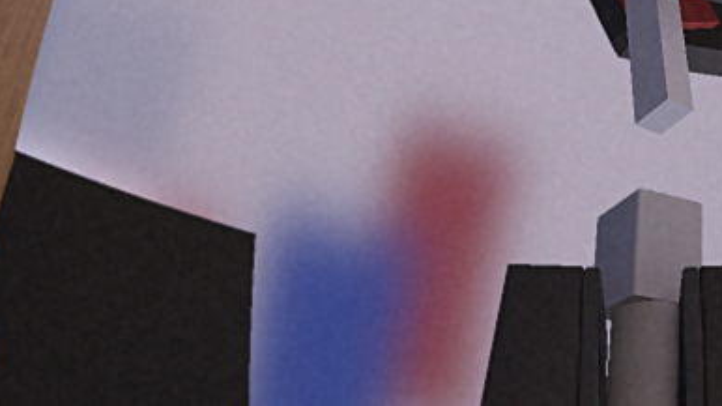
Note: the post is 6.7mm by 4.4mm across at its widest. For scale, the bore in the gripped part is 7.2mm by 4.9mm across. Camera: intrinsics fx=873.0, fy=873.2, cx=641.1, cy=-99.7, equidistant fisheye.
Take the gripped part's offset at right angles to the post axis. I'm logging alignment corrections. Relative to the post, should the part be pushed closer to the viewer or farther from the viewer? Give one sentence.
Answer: It should be pushed closer to the viewer.
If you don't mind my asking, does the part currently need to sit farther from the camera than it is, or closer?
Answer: closer
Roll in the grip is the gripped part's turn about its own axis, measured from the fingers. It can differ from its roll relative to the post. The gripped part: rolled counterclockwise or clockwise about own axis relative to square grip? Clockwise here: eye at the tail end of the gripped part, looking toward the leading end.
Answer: Clockwise
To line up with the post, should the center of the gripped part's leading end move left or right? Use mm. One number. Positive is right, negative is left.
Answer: 3.1
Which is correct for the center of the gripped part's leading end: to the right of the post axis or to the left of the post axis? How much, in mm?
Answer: Left, 3.1 mm
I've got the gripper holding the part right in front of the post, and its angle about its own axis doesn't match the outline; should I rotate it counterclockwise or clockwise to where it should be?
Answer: Rotate it 10° clockwise.
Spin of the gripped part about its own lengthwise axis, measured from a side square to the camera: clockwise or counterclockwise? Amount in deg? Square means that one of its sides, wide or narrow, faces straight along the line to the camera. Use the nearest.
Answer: Clockwise, 29 degrees
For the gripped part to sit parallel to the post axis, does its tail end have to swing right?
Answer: Yes
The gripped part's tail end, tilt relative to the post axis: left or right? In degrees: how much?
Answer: Left, 7 degrees
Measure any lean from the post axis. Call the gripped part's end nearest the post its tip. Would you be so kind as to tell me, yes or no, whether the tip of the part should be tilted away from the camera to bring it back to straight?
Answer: Yes
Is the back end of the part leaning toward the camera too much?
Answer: No
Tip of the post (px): [664, 117]
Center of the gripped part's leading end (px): [649, 210]
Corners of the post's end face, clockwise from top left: [635, 124], [668, 98], [693, 109], [660, 135]
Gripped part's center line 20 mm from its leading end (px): [642, 364]
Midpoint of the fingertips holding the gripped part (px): [641, 302]
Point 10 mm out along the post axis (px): [671, 182]
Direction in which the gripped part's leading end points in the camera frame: [0.04, -0.72, 0.69]
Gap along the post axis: 11.7 mm
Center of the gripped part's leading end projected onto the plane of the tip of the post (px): [642, 135]
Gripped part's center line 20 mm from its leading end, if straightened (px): [662, 358]
